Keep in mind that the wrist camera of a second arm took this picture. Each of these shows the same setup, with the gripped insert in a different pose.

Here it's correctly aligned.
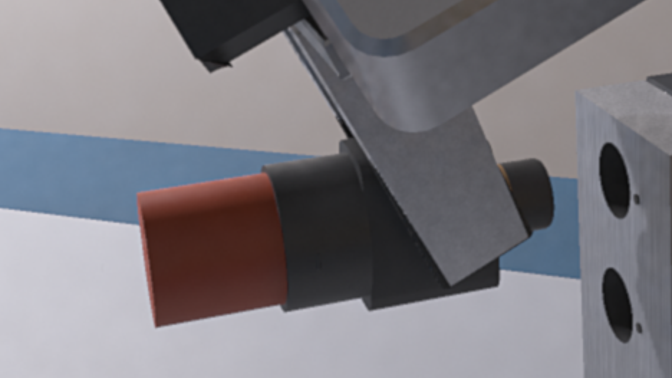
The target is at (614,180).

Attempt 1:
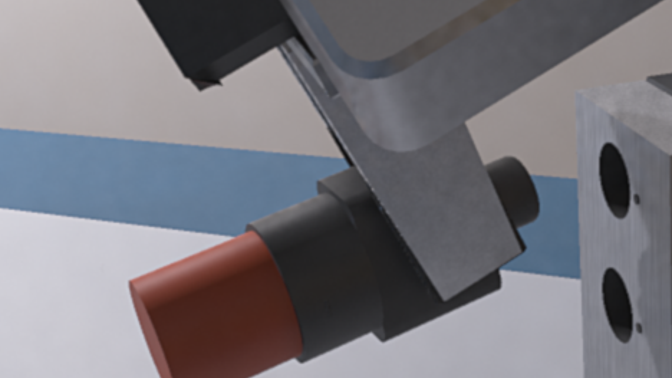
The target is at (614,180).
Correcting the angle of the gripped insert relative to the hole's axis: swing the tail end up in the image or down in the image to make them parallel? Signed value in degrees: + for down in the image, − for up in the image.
-12
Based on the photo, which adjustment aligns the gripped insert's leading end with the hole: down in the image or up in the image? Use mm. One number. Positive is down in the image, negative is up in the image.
1.6
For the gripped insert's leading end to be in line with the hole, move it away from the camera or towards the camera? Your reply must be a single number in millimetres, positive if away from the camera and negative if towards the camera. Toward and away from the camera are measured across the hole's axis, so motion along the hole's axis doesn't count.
-3.1
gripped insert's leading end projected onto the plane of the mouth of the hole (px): (606,173)

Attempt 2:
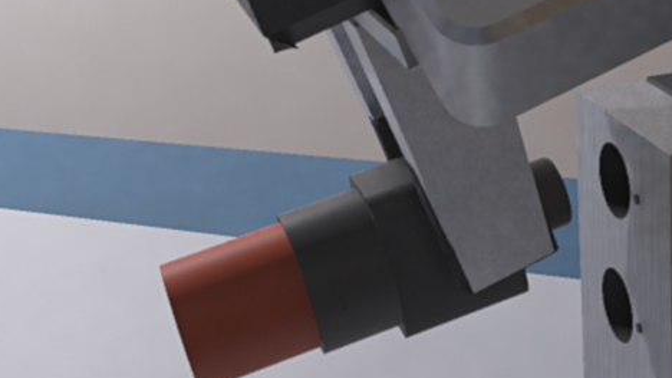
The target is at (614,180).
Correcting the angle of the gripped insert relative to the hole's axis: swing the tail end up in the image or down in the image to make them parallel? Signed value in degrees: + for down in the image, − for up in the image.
-10
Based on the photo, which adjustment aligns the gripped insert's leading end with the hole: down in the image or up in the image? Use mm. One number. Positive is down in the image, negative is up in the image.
0.0
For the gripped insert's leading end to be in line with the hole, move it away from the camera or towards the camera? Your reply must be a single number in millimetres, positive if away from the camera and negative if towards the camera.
0.4
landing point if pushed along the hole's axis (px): (615,180)

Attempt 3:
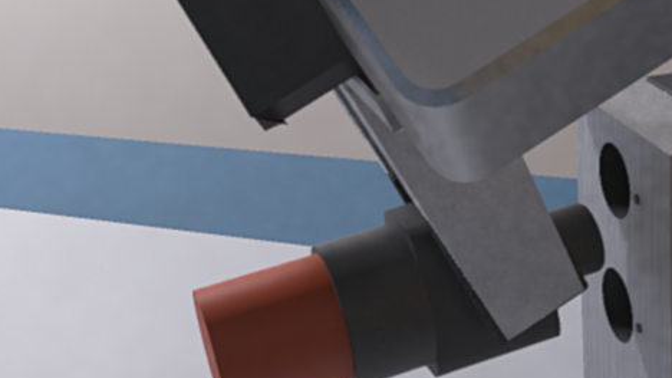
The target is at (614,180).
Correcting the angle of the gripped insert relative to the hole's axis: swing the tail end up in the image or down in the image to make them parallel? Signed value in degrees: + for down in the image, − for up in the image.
-7
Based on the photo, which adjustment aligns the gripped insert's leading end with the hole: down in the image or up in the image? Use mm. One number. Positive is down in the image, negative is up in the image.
-9.4
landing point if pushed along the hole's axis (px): (622,230)

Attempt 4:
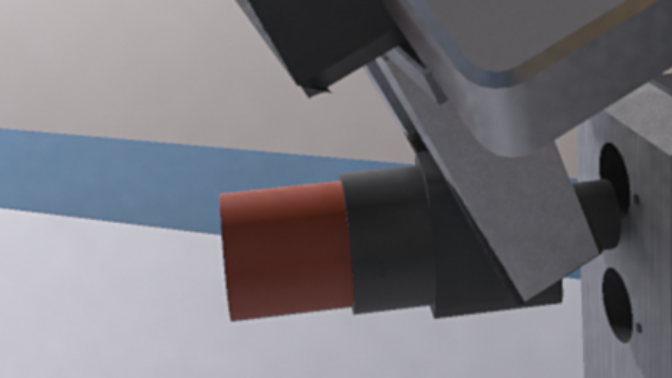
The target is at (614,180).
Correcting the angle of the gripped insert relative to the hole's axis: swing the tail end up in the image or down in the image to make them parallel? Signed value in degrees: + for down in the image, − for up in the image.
3
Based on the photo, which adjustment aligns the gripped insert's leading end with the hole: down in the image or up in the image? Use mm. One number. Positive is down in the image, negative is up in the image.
-6.0
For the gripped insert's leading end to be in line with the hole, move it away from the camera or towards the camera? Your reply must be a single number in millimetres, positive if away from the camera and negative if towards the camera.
-1.9
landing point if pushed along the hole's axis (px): (616,212)

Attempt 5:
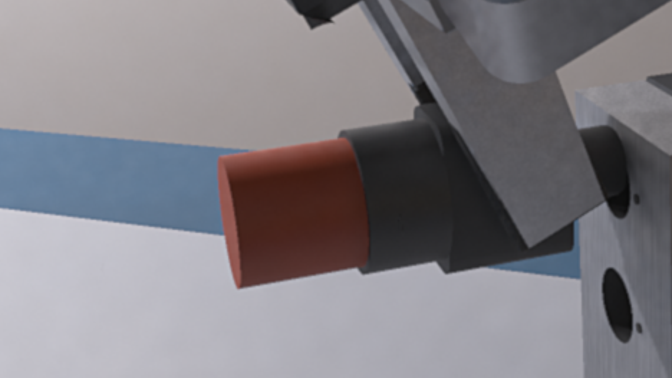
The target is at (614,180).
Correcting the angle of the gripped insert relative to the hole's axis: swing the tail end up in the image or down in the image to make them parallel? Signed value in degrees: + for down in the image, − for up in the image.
0
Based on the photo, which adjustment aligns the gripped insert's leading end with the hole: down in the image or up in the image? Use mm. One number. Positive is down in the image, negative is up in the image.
4.0
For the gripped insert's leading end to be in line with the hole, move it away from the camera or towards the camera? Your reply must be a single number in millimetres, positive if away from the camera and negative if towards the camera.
1.6
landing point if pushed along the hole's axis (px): (613,159)

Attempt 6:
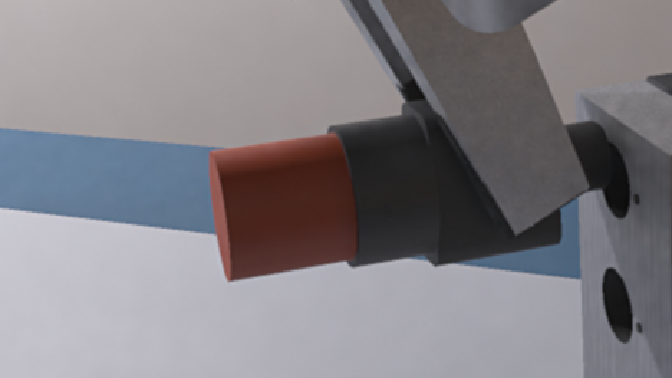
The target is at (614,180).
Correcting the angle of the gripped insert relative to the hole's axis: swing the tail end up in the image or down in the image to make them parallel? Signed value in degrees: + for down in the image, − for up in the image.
0
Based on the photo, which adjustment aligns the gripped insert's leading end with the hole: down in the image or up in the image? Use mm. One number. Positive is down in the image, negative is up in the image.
5.4
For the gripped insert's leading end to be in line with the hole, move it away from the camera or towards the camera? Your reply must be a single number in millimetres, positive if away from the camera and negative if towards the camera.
-2.3
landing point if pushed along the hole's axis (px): (604,153)
